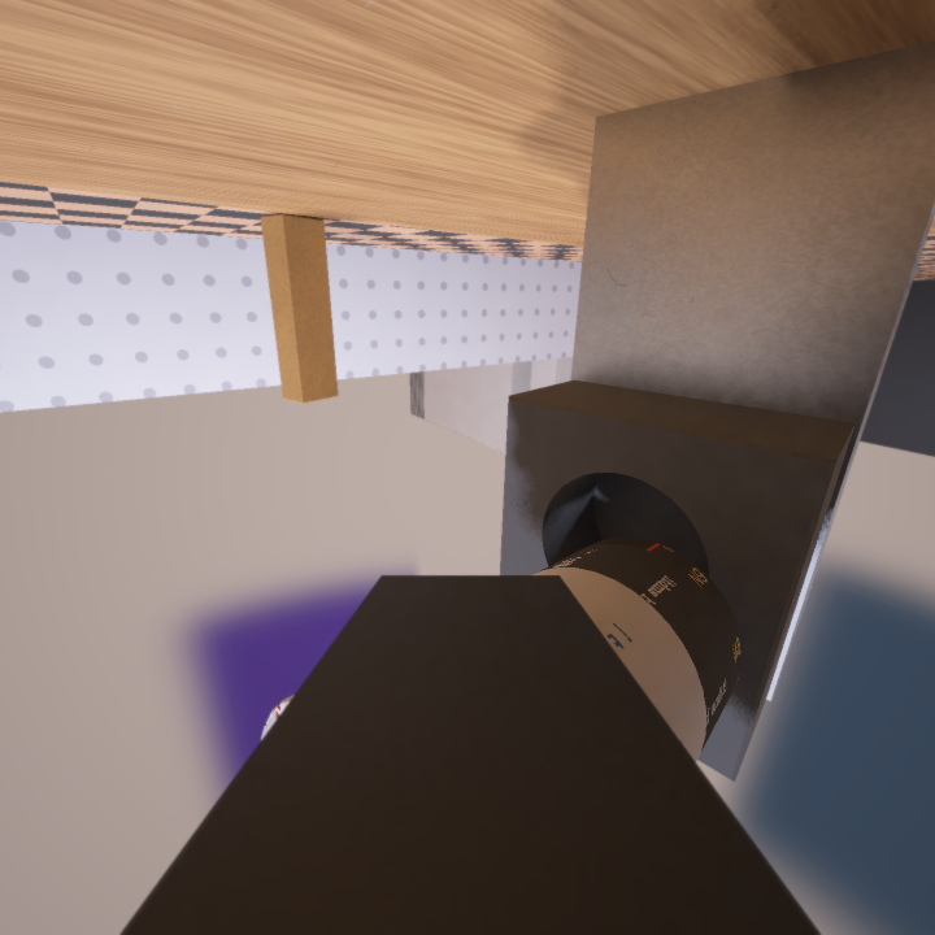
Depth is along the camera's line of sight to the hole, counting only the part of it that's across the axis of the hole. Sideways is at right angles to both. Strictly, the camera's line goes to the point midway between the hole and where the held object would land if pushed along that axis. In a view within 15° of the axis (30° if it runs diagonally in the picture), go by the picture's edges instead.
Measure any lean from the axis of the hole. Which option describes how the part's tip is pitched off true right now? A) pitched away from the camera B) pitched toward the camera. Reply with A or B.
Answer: A
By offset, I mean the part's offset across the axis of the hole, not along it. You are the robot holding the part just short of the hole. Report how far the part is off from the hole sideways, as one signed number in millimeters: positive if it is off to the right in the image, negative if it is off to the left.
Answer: +11.4 mm
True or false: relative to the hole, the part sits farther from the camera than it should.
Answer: True
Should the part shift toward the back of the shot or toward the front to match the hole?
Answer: Toward the front
